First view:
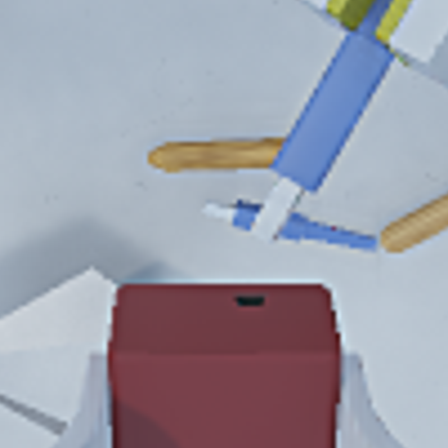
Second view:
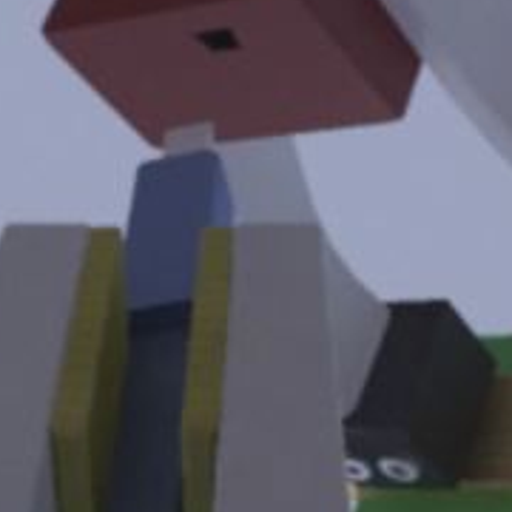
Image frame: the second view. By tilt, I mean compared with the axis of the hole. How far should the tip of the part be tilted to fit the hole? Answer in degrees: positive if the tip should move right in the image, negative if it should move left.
+7.3°
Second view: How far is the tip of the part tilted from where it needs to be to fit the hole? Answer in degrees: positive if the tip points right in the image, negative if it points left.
-7.3°
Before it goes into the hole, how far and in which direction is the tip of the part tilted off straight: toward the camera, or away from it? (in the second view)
32.8° away from the camera
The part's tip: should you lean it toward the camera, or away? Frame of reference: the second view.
toward
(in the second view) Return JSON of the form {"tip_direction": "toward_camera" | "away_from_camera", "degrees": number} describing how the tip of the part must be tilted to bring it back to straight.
{"tip_direction": "toward_camera", "degrees": 32.8}
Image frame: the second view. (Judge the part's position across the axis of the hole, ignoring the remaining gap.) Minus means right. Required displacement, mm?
1.3 mm
